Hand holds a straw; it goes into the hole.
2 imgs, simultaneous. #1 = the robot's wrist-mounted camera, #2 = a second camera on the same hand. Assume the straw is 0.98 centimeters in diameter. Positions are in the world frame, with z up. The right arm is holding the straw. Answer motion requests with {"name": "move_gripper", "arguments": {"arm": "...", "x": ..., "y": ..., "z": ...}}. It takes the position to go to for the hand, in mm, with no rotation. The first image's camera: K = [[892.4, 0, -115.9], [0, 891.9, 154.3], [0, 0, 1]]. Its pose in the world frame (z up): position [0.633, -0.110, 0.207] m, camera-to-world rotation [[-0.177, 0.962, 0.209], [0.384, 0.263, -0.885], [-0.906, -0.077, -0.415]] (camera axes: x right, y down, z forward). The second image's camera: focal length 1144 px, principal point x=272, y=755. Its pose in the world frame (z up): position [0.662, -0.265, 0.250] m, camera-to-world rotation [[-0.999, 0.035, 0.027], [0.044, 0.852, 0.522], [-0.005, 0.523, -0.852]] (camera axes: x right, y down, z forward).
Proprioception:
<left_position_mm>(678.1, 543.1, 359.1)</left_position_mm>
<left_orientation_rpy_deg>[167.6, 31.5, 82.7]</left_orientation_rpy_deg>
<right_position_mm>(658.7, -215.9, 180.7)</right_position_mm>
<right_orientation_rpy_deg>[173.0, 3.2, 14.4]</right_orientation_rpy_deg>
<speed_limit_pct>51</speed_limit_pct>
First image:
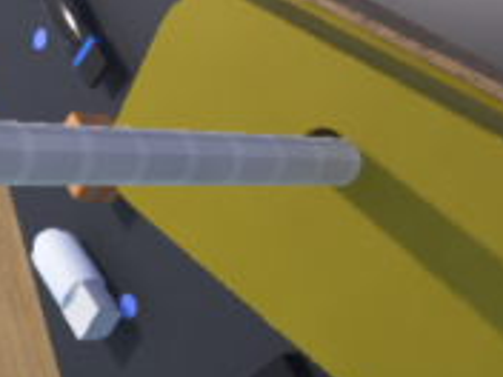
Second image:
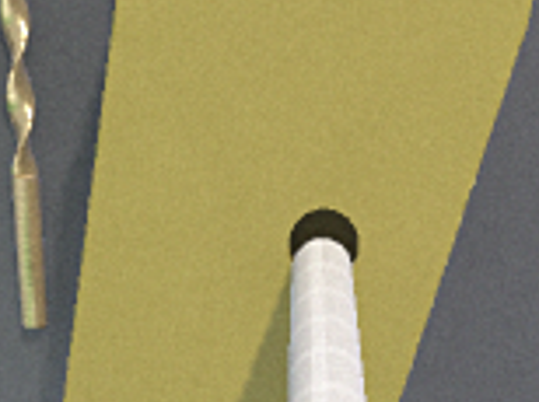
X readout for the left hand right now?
678.1 mm

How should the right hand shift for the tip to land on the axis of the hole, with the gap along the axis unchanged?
{"name": "move_gripper", "arguments": {"arm": "right", "x": 658.3, "y": -219.5, "z": 181.4}}

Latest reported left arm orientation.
[167.6, 31.5, 82.7]
